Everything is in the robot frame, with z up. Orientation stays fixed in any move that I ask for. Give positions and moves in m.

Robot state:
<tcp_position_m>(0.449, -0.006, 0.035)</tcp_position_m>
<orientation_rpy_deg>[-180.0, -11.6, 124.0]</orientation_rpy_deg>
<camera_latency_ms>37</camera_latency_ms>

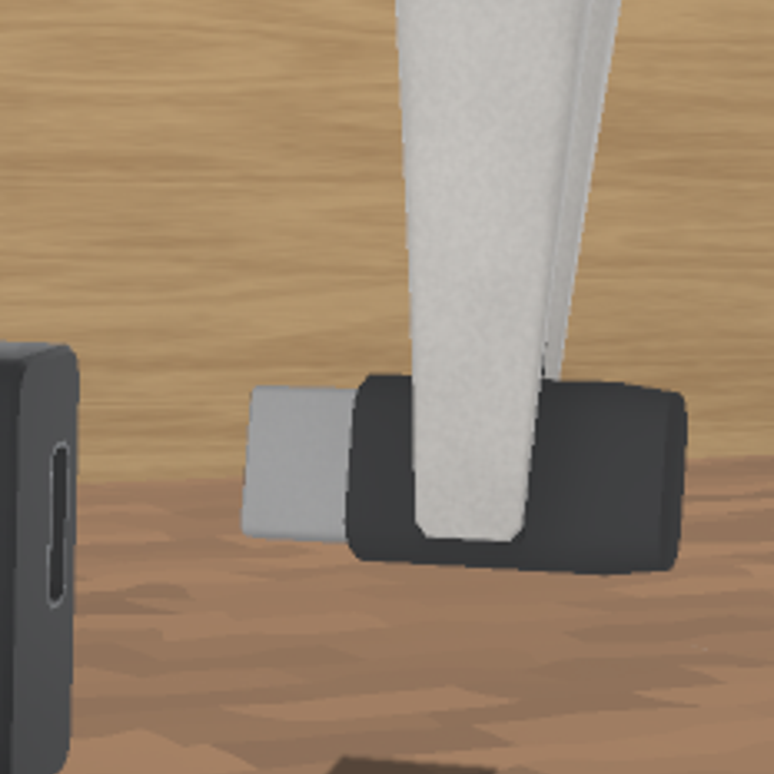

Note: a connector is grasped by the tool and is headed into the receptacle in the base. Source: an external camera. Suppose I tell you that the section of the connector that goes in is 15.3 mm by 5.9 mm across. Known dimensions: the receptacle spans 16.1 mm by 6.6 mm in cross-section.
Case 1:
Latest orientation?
[-180.0, -11.6, 124.0]
